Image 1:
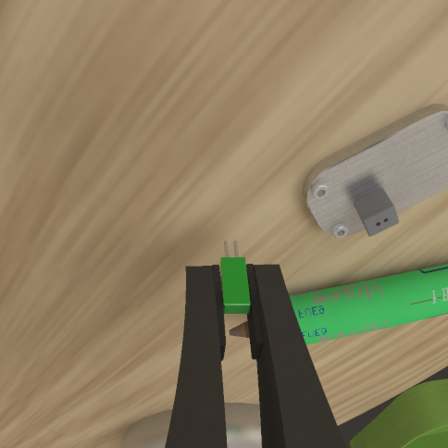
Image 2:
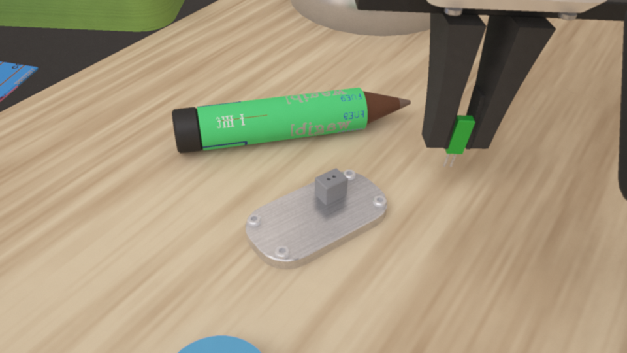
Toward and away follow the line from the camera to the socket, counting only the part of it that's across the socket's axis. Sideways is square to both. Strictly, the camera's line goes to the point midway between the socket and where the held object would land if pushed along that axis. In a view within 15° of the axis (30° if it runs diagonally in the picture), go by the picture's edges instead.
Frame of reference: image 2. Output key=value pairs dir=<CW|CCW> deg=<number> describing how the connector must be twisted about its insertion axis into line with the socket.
dir=CCW deg=32.2

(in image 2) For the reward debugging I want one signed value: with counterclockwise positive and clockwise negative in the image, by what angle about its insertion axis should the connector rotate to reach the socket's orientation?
32.2°

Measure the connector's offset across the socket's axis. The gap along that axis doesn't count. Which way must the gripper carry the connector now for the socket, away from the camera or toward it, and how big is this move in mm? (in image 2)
Toward the camera, 14.4 mm.

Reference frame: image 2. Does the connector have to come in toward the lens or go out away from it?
in

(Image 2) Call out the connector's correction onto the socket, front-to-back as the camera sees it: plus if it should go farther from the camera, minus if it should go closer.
-14.4 mm

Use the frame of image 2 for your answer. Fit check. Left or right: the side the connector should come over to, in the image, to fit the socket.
Left

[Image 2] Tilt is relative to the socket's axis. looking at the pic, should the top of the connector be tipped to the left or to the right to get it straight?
left
